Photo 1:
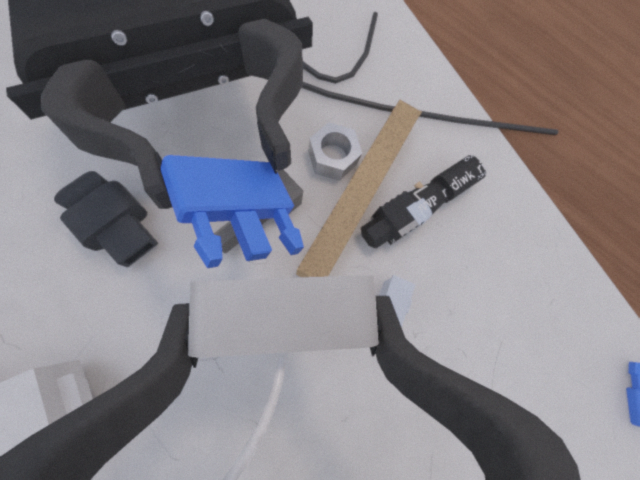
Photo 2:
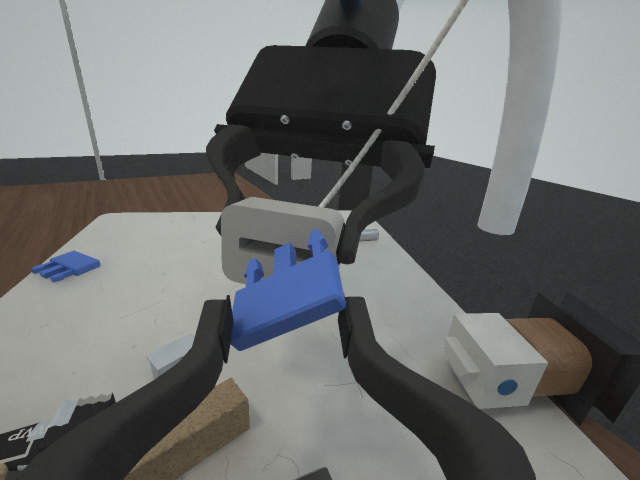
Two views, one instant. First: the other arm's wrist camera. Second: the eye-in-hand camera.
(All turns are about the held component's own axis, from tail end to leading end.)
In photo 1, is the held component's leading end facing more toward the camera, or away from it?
toward
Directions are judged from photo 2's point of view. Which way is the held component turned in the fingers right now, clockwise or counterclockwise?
counterclockwise
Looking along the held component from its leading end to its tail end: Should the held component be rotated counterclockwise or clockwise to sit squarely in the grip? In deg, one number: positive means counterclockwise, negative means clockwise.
30
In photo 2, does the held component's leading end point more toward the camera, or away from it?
away
